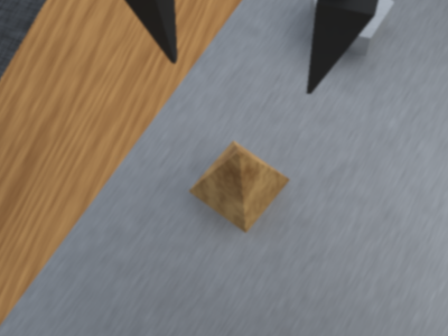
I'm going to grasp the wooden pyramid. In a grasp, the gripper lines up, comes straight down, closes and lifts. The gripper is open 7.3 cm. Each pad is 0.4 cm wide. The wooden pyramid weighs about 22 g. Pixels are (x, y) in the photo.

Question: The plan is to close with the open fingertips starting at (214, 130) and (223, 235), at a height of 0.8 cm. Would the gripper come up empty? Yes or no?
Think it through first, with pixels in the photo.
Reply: Way in: clear.
The fingers overlap it by 2.5 cm from their tips.
They meet a corner or a slope.
That's too steep for friction to hold.
Answer: Yes
